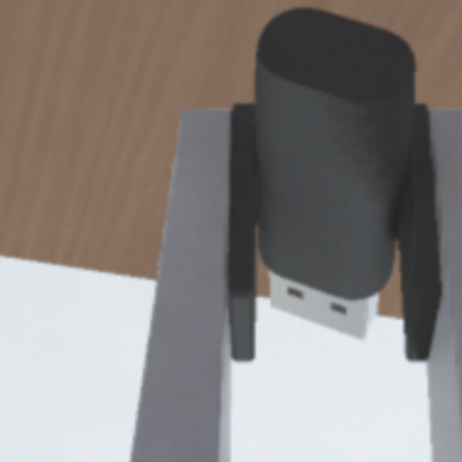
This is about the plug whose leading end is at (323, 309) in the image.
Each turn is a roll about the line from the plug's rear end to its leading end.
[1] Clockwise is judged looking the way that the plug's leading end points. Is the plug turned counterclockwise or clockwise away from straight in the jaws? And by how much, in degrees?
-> 23° clockwise
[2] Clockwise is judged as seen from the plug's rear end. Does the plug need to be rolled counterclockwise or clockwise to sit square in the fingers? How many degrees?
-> 23° counterclockwise
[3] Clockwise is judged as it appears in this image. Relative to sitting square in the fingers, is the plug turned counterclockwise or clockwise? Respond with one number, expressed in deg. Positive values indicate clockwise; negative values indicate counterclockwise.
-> 23
